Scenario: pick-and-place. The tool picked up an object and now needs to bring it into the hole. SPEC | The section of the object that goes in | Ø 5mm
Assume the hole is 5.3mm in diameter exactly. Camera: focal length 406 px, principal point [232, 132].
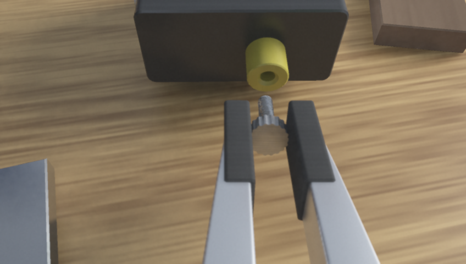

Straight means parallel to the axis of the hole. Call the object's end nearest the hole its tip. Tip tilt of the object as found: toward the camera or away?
As found, the tip is tilted 19° away from the camera.
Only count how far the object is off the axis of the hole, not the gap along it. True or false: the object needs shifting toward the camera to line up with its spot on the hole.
True
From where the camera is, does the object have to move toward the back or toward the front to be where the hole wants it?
front
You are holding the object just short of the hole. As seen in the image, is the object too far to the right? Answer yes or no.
No
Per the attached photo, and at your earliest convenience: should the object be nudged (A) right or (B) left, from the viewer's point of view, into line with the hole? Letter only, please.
A
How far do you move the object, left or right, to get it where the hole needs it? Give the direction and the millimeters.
1.7 mm right
